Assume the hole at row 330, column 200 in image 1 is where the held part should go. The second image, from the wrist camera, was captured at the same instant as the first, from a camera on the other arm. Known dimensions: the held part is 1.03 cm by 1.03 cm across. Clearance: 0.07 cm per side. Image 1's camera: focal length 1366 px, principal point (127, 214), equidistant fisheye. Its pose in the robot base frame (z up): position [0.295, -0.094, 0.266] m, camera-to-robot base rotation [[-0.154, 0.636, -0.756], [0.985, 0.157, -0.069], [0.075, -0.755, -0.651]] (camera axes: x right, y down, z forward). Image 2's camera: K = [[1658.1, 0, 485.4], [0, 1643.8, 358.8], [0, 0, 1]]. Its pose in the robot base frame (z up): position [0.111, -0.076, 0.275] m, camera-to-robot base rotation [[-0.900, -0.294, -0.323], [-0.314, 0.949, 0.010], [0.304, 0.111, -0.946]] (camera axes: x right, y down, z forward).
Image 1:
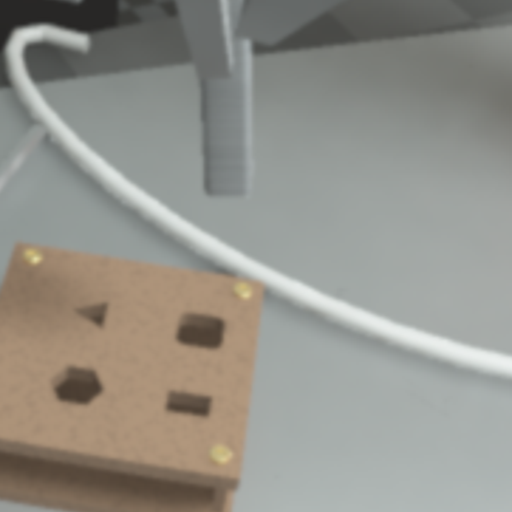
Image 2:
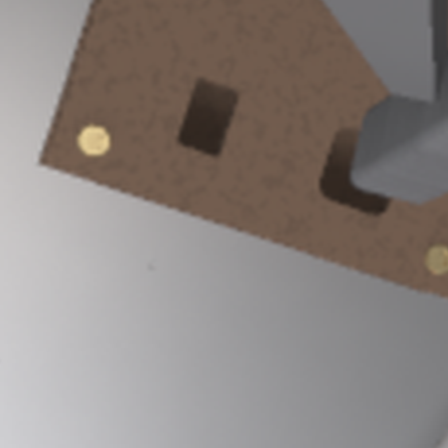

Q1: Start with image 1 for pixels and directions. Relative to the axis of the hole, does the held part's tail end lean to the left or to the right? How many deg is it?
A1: 8° left

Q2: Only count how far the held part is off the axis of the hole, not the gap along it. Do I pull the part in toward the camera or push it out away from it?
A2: Push it out away from the camera, 9 mm.

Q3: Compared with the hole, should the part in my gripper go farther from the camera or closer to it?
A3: It should go farther from the camera.
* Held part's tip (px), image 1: (228, 182)
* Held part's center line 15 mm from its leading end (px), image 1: (227, 128)
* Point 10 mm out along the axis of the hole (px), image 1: (205, 302)
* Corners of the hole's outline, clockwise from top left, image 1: (180, 310), (226, 318), (221, 351), (174, 343)
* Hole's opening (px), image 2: (361, 171)
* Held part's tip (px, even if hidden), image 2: (396, 156)
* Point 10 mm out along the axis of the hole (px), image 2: (377, 171)
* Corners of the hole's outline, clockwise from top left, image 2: (338, 123), (408, 148), (384, 219), (314, 195)
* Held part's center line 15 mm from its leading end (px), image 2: (431, 136)
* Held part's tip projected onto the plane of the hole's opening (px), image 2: (304, 158)
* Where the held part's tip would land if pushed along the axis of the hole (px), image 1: (200, 357)
